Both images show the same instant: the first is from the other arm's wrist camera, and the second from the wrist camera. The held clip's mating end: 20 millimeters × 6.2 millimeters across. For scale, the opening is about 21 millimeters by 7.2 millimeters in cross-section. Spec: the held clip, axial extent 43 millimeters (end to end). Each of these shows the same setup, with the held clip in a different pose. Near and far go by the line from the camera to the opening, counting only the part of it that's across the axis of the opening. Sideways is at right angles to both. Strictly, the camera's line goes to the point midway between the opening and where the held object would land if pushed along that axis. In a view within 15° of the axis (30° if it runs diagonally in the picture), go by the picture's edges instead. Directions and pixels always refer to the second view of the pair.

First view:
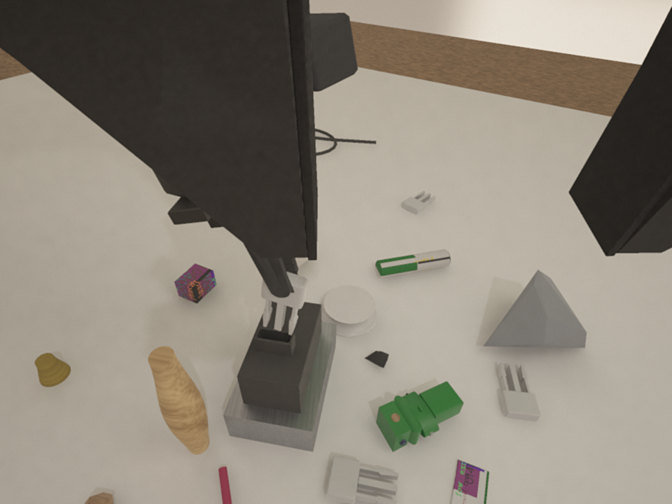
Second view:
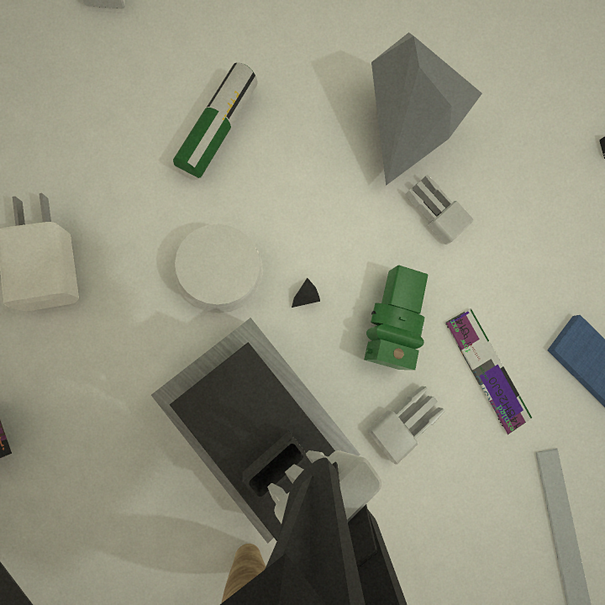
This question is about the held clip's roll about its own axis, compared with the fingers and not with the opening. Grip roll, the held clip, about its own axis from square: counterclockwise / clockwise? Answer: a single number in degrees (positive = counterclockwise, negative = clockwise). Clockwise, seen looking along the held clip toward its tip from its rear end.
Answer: -4
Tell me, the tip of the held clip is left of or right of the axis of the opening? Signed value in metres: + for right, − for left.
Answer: 0.005
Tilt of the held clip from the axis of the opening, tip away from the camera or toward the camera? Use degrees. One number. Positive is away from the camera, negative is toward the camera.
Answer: 4
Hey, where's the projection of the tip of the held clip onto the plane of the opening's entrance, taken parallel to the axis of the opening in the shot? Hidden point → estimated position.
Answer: x=289, y=465

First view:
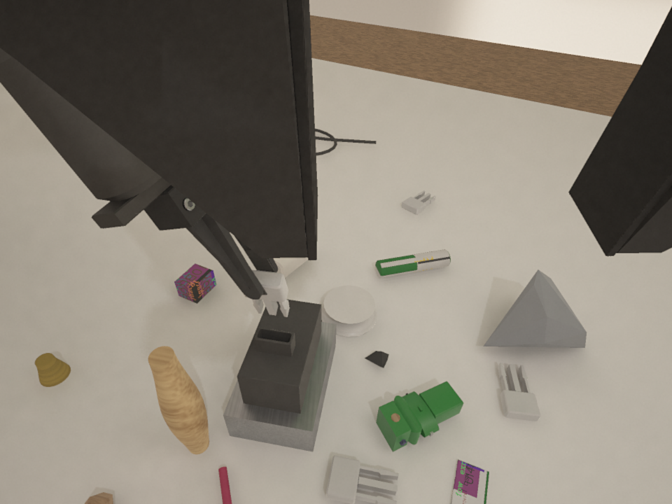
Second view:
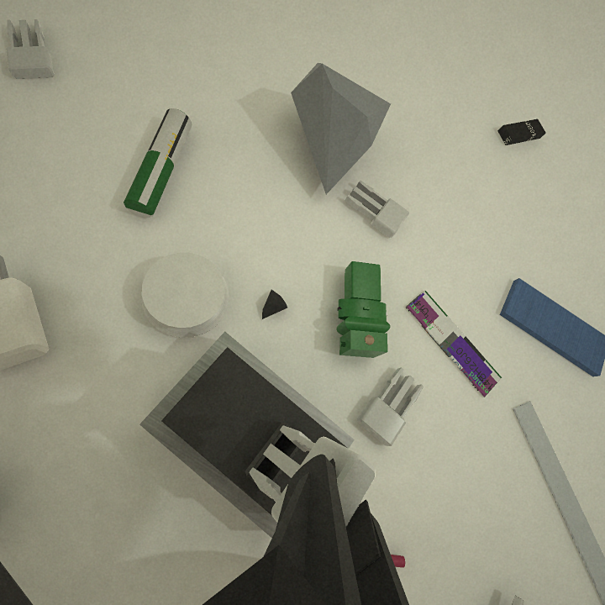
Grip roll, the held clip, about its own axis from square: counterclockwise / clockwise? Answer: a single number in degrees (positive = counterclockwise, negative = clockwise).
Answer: 12
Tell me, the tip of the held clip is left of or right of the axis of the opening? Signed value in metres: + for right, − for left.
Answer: -0.004
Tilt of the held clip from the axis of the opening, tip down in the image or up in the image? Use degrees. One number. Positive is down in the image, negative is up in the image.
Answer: -11
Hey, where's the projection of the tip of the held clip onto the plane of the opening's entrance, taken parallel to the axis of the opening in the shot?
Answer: x=266, y=449

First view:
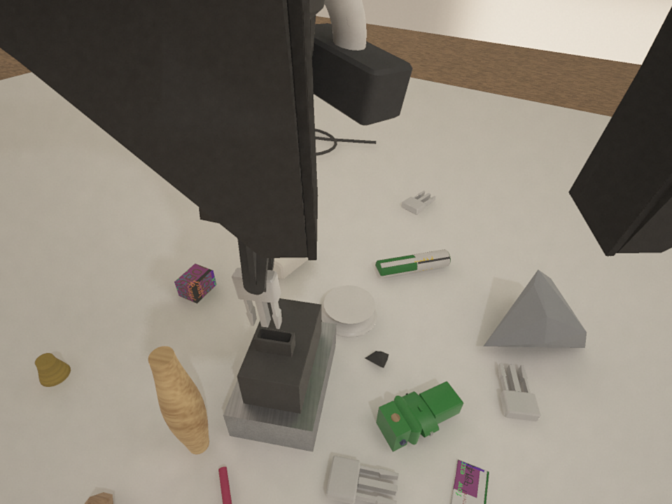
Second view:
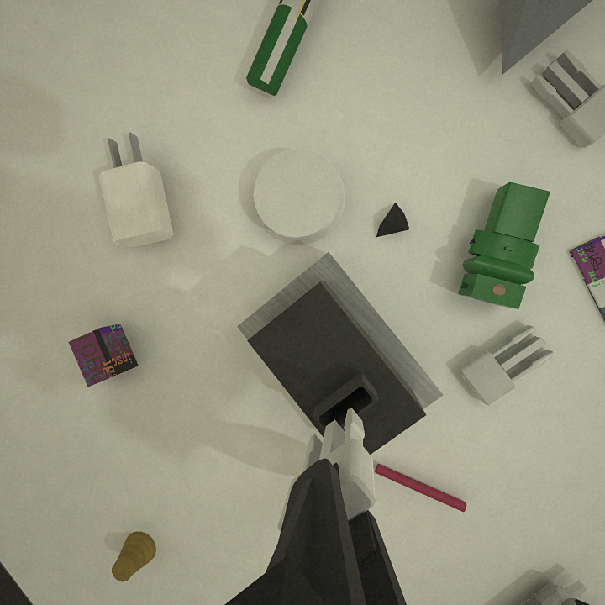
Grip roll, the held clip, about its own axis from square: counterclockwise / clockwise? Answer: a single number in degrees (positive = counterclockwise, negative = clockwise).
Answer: 0
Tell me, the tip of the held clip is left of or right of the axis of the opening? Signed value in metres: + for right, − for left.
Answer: -0.003
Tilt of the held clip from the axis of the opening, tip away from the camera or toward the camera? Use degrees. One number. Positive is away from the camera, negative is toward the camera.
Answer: -4
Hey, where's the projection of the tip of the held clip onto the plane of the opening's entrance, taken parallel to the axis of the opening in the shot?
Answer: x=337, y=416

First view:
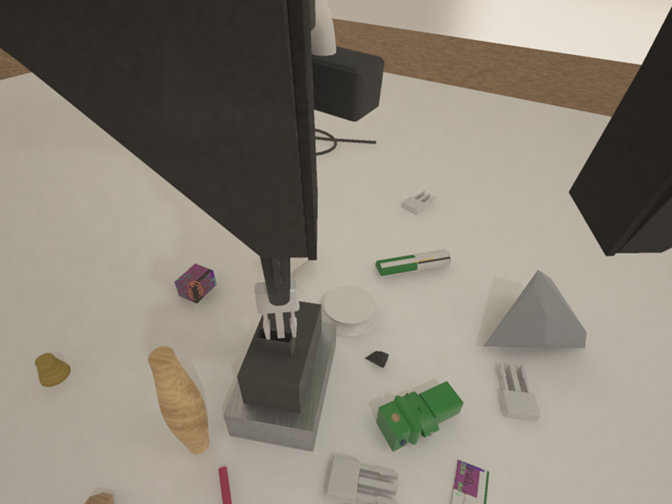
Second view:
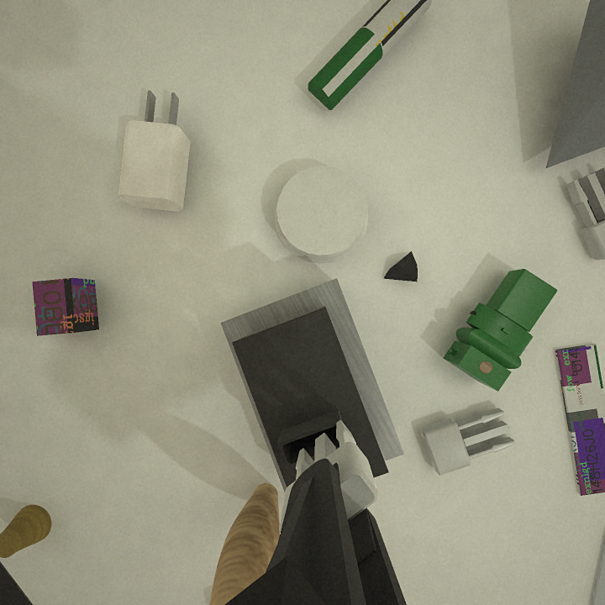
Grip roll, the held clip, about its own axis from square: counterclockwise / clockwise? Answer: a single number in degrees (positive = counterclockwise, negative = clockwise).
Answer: -1
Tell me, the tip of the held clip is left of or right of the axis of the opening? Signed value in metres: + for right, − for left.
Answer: 0.004
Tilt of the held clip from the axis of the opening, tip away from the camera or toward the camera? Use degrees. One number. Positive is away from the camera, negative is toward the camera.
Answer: 0
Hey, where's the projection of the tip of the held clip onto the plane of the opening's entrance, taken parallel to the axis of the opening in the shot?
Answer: x=325, y=440
